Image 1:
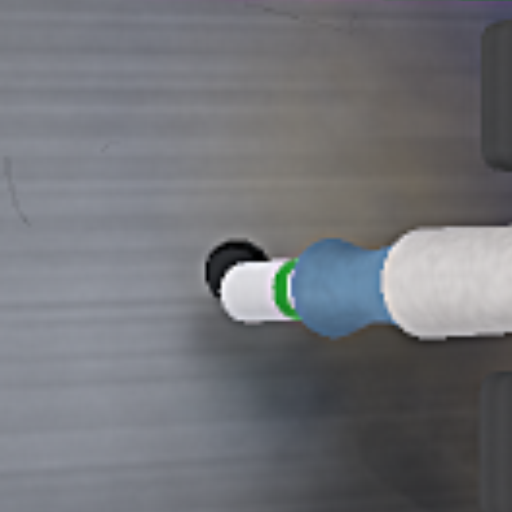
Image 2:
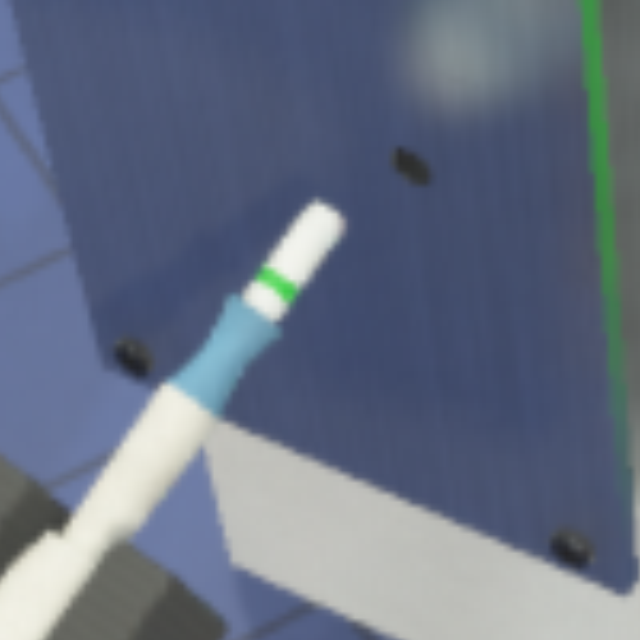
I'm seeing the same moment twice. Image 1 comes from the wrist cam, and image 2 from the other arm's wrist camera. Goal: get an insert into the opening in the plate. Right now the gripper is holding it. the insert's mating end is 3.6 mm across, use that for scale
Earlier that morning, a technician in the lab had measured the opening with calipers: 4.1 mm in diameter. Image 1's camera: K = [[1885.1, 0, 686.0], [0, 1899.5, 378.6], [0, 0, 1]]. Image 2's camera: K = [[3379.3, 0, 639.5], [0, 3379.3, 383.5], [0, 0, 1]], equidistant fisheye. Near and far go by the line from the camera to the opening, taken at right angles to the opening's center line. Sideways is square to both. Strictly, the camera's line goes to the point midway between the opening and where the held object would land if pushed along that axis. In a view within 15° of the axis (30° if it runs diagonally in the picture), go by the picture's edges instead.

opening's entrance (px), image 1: (238, 272)
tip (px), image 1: (240, 292)
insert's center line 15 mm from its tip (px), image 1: (373, 286)
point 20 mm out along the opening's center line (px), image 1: (290, 209)
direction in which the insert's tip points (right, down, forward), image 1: [-0.67, -0.01, 0.74]
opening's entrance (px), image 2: (411, 167)
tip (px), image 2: (330, 212)
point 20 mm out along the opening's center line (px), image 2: (286, 323)
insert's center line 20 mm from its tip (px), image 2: (193, 400)
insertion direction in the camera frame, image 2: [0.49, -0.69, 0.53]
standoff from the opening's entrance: 9 mm
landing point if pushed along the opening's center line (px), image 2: (383, 146)
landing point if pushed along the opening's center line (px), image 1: (221, 314)

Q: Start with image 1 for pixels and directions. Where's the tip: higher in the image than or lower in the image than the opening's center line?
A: lower

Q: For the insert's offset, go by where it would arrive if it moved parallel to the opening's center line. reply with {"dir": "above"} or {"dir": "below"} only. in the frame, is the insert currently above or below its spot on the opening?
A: {"dir": "below"}

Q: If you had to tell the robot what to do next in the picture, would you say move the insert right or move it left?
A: I'd say move it right.

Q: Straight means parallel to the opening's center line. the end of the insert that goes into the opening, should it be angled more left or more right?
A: right

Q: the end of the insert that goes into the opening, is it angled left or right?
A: left

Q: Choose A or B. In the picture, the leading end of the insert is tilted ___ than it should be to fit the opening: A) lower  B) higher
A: B

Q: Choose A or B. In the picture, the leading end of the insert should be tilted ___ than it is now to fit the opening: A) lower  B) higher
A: A
